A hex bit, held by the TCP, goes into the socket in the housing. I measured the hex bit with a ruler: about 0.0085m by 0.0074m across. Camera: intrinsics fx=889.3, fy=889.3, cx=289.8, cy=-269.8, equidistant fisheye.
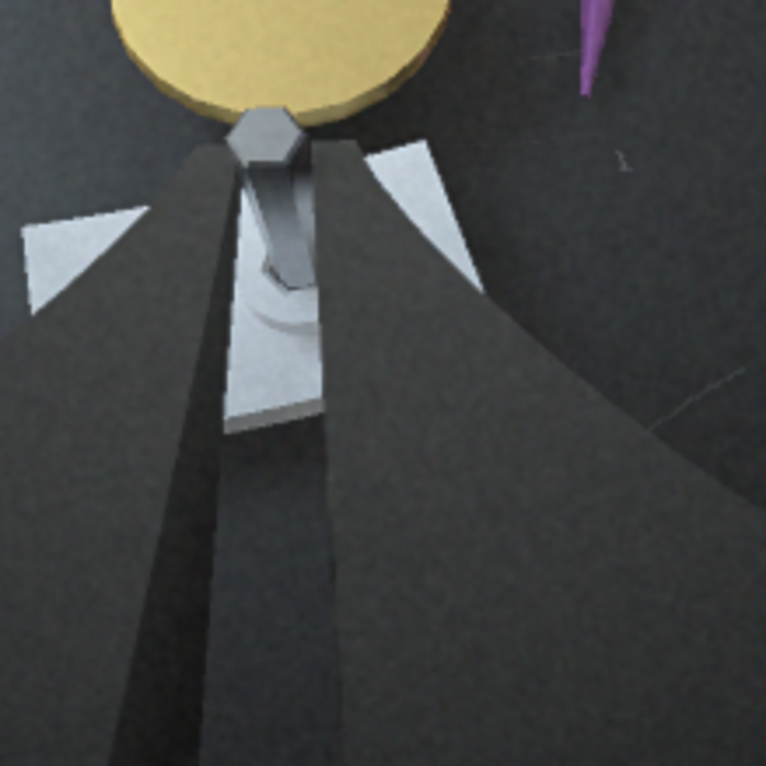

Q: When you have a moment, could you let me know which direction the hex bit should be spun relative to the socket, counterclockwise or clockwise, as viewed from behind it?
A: Counterclockwise
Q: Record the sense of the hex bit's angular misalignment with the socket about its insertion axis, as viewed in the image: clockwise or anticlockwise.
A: clockwise
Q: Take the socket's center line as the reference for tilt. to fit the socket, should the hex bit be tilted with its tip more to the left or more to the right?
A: left
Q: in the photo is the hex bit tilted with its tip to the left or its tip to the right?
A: right
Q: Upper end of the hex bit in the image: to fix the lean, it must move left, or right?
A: right
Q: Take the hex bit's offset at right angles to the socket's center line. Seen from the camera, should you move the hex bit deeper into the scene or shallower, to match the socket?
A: Deeper
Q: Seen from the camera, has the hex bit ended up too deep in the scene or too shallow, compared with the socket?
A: Too shallow
